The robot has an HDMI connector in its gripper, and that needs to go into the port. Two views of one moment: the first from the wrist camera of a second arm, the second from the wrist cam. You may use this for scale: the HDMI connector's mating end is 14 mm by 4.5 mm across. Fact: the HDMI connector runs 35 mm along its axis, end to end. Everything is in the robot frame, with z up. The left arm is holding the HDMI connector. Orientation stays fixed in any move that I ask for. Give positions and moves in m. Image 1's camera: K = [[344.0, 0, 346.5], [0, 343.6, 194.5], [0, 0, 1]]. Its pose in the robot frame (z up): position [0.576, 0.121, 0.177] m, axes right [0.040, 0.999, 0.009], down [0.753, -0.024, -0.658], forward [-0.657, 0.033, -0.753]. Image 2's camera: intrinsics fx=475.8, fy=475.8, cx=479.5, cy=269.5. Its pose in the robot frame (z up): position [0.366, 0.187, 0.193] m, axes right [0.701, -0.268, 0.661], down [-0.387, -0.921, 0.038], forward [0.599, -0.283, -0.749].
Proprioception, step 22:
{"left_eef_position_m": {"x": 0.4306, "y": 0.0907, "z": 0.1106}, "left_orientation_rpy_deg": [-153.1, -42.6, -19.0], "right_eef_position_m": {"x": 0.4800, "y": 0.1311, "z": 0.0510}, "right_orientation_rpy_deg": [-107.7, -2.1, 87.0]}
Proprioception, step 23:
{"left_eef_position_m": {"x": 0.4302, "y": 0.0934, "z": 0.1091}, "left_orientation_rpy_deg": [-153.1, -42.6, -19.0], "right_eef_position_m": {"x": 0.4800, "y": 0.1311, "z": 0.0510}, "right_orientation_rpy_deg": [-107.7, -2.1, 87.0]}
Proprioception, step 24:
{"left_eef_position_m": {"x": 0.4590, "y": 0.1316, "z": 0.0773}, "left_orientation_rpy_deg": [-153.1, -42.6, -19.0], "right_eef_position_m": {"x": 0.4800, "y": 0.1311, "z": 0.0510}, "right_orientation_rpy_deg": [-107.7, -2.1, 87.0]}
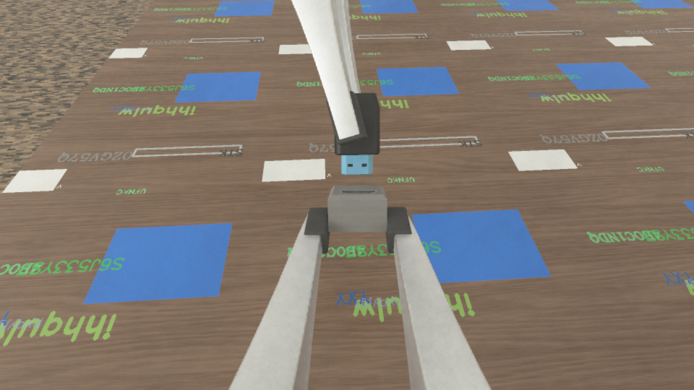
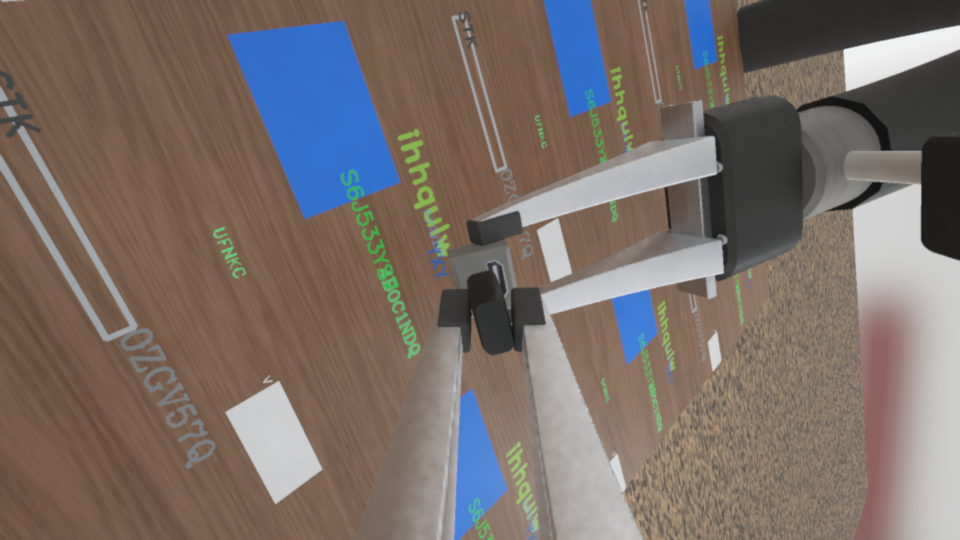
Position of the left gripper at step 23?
{"x": 0.4302, "y": 0.0934, "z": 0.1091}
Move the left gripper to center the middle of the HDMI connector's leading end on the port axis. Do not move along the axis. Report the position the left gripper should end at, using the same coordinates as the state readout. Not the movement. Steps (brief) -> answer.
Now at {"x": 0.4590, "y": 0.1316, "z": 0.0773}
Move by {"x": 0.0051, "y": 0.0001, "z": 0.0037}
x: 0.4590 + 0.0051 = 0.4641
y: 0.1316 + 0.0001 = 0.1317
z: 0.0773 + 0.0037 = 0.0810
Answer: {"x": 0.4641, "y": 0.1317, "z": 0.0810}
